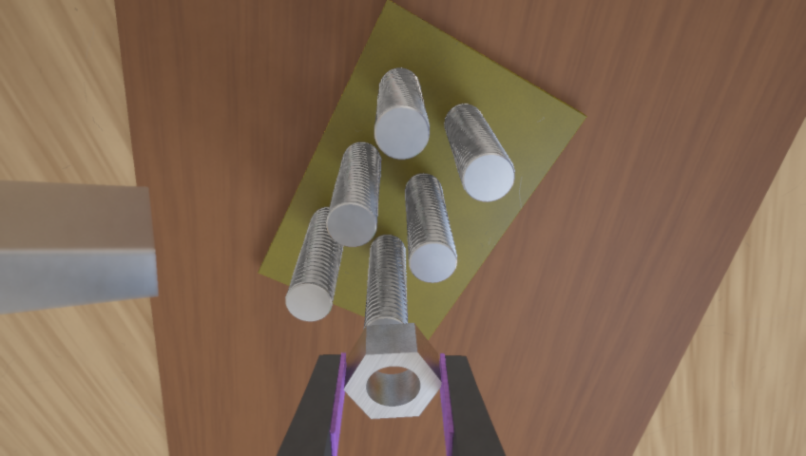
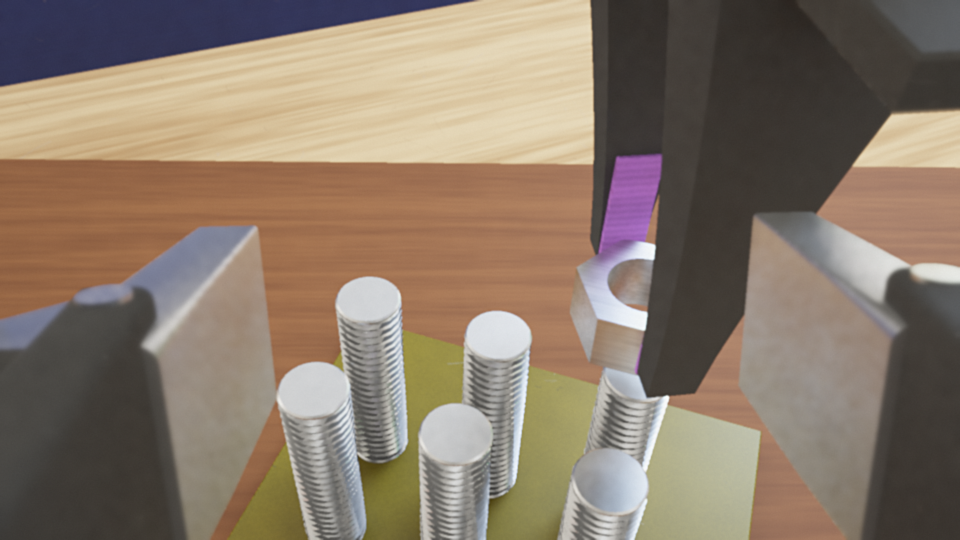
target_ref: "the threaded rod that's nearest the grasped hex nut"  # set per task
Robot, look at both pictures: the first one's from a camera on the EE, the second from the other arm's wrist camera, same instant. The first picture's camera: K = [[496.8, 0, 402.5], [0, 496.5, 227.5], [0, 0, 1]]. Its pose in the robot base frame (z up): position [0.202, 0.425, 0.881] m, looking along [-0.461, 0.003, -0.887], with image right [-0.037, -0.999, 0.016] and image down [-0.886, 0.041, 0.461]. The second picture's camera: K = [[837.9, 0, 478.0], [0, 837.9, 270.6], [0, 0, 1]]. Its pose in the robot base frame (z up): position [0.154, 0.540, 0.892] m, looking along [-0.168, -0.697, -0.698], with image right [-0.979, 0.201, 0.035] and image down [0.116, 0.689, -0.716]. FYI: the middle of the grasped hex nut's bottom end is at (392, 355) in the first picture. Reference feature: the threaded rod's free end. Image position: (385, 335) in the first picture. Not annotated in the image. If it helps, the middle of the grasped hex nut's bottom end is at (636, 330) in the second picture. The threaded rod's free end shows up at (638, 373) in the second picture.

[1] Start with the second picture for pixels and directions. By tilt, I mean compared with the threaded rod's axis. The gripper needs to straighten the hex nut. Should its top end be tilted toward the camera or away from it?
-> toward
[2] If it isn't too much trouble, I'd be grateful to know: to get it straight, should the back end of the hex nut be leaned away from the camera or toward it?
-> Toward
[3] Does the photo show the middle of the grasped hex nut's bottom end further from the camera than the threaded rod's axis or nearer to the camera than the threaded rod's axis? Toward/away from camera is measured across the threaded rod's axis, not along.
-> Further
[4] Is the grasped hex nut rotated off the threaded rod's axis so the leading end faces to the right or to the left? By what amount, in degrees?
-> Right, 0.7°
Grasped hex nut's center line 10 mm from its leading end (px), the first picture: (393, 377)
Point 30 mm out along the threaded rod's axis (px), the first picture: (384, 402)
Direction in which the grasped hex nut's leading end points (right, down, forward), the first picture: [-0.05, -0.46, 0.89]
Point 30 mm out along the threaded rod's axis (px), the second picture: (663, 277)
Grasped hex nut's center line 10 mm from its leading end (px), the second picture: (644, 297)
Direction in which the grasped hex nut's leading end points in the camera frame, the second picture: [-0.03, 0.74, 0.68]
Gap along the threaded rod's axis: 12.0 mm
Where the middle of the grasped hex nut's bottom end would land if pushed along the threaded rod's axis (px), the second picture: (627, 366)
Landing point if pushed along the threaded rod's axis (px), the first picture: (392, 331)
